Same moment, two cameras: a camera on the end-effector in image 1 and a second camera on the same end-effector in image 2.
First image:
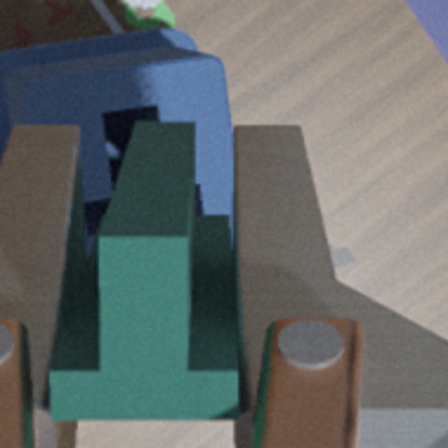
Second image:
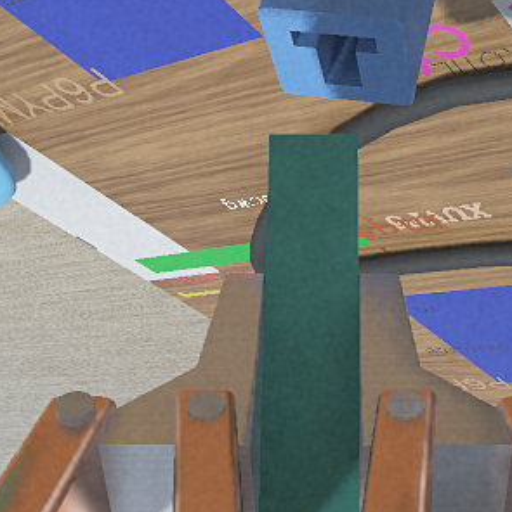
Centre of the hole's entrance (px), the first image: (138, 168)
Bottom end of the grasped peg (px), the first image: (166, 185)
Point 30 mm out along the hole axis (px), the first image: (190, 201)
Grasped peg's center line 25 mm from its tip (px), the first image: (159, 230)
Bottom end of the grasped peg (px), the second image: (314, 157)
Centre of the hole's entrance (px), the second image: (338, 60)
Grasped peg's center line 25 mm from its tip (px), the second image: (312, 311)
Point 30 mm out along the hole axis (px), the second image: (296, 234)
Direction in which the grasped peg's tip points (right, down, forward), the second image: [0.00, -0.93, 0.36]
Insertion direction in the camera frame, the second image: [0.20, -0.93, 0.32]
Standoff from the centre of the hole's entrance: 17 mm
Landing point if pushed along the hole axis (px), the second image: (338, 61)
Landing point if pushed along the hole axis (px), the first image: (138, 167)
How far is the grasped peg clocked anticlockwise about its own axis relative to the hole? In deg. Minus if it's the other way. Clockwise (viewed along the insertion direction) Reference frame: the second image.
-7
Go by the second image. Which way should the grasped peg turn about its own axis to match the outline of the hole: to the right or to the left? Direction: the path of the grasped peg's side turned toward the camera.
Left
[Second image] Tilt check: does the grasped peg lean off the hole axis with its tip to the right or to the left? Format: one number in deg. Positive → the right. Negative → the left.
-11
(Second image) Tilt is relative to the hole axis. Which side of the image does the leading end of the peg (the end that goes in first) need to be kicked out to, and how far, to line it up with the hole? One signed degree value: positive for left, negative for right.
-11°
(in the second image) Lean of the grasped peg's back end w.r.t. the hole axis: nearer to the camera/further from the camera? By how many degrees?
4° nearer
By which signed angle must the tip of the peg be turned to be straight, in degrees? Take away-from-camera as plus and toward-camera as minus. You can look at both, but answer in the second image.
-4°
